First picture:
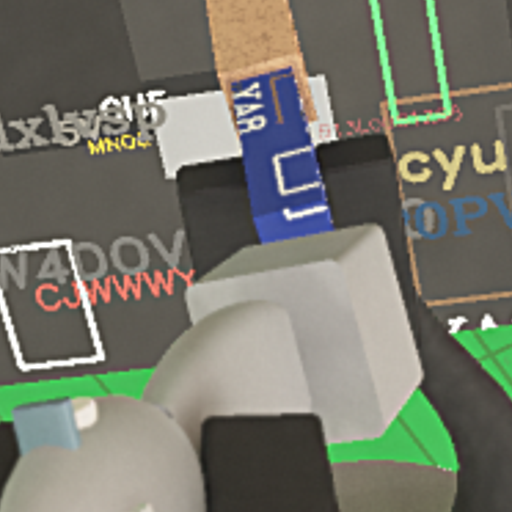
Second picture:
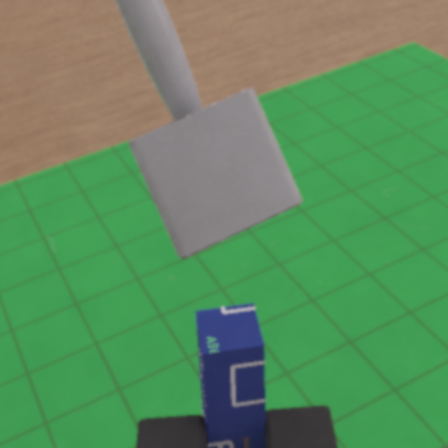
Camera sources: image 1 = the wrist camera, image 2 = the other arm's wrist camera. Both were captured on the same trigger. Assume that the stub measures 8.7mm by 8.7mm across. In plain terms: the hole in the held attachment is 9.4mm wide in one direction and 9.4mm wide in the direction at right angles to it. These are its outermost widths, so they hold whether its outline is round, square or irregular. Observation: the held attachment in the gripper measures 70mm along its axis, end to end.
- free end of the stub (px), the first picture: (297, 237)
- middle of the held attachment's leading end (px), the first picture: (328, 313)
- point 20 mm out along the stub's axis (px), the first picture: (321, 354)
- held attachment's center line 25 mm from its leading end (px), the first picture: (252, 388)
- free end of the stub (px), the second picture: (228, 327)
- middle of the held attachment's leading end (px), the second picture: (235, 223)
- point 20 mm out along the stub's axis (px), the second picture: (223, 212)
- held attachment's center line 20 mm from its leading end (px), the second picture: (176, 89)
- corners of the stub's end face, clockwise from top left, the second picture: (195, 310), (253, 302), (264, 345), (202, 354)
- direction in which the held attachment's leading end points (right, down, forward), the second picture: [0.40, 0.91, 0.00]
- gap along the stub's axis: 16.5 mm
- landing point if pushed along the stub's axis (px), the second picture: (239, 315)
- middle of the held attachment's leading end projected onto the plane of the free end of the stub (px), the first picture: (307, 220)

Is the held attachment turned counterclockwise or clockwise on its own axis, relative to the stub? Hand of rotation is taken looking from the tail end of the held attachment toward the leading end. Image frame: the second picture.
counterclockwise

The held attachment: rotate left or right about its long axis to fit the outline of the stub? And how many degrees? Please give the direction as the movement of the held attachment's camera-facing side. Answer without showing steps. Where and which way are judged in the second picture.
left, 4 degrees

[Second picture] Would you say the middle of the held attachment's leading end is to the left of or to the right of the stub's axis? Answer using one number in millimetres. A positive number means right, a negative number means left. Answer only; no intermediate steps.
1.6

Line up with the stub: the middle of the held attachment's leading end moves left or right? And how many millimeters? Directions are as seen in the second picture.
left, 1.6 mm

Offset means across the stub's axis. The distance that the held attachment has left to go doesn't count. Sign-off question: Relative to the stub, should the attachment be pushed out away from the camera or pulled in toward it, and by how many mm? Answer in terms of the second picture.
In toward the camera, 2.3 mm

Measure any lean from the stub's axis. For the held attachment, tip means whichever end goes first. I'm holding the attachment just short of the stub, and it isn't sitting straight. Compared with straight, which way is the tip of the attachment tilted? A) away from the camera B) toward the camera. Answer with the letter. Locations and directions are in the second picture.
B

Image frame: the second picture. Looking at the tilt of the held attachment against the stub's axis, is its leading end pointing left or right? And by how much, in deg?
right, 21 degrees

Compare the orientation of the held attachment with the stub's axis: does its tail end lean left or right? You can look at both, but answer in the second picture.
left

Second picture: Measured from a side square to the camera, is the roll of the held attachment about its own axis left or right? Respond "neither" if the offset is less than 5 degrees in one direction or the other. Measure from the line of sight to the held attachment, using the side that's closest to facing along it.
neither
